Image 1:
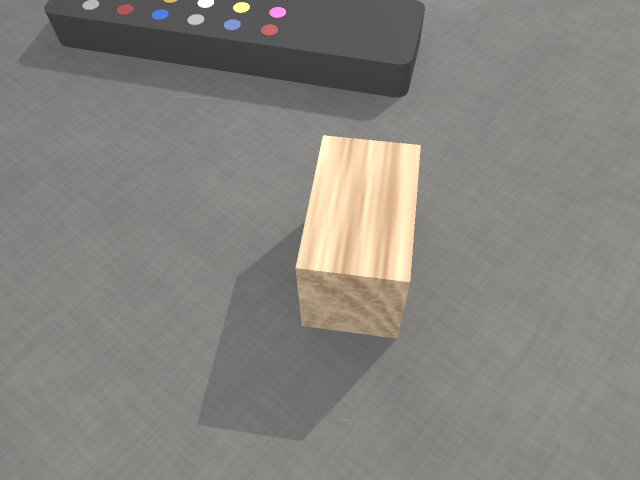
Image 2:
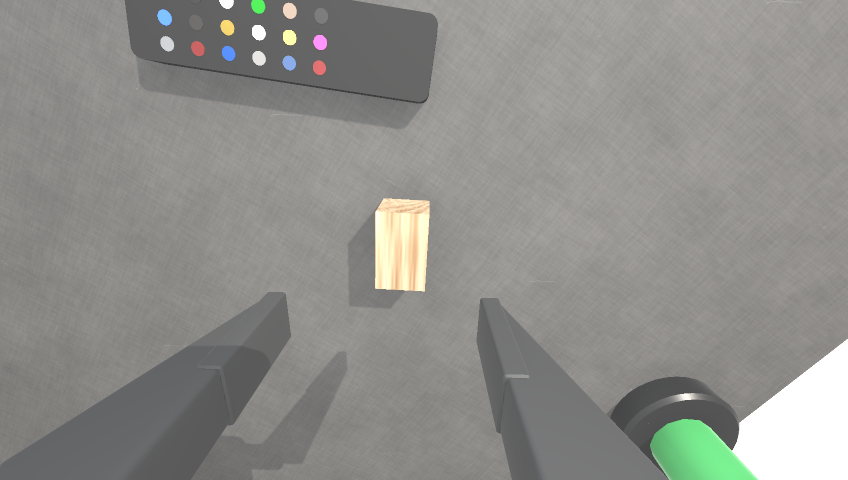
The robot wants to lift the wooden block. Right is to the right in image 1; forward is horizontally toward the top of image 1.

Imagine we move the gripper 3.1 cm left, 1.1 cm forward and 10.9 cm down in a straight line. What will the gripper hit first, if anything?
The wooden block
